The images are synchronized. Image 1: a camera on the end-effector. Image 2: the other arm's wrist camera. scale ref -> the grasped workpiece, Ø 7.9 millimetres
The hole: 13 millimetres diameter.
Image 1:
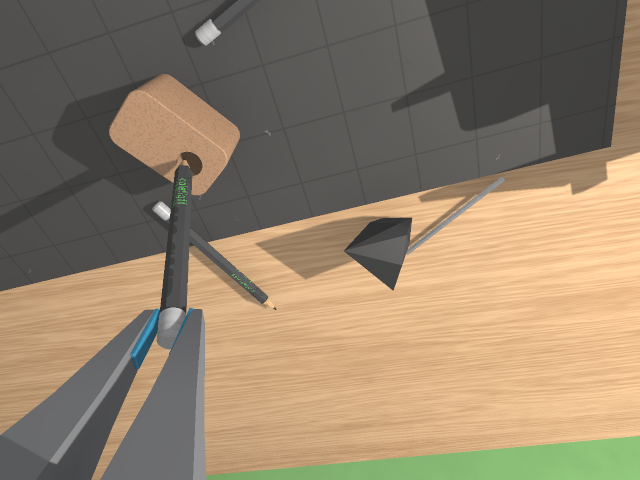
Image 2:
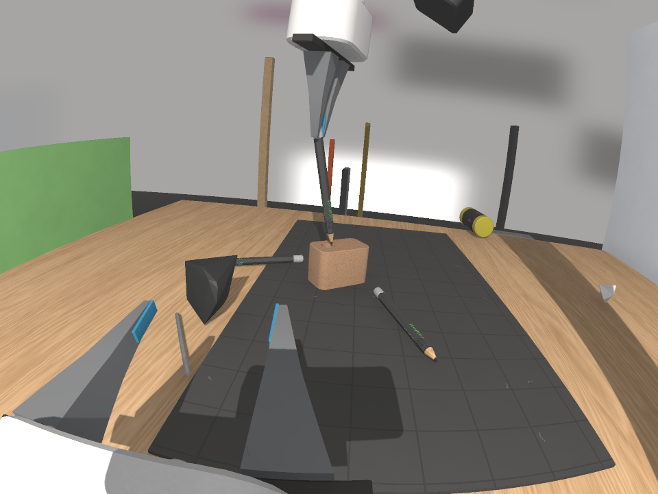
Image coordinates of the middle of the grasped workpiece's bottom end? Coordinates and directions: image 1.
(184, 158)
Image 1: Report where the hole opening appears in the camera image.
(189, 164)
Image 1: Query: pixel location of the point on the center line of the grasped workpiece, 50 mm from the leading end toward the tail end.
(180, 218)
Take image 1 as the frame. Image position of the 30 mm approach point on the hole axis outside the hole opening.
(170, 190)
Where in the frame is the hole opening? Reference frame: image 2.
(328, 245)
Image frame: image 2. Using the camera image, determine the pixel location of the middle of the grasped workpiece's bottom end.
(331, 244)
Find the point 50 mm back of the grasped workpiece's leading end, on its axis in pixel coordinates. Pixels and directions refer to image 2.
(325, 194)
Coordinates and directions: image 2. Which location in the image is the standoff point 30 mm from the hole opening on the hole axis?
(330, 214)
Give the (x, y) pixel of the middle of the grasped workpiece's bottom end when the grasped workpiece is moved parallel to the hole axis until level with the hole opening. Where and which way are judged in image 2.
(331, 245)
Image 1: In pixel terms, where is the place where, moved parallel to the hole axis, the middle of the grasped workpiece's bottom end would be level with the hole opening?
(185, 158)
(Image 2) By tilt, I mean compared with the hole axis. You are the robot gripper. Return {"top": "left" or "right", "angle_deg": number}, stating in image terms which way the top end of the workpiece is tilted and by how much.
{"top": "left", "angle_deg": 10}
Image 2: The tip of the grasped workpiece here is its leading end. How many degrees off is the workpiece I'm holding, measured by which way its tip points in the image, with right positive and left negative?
10°
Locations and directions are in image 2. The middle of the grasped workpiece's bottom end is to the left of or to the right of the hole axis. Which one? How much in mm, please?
Right, 3.5 mm
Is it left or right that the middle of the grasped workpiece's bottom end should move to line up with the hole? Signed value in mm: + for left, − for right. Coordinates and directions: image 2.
3.5
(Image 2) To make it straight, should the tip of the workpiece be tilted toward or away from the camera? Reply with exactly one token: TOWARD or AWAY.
TOWARD
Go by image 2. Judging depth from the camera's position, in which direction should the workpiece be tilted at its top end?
Away from the camera's position
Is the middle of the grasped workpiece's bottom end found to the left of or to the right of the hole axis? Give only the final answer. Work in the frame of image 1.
Left
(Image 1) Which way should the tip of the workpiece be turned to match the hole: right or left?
Right
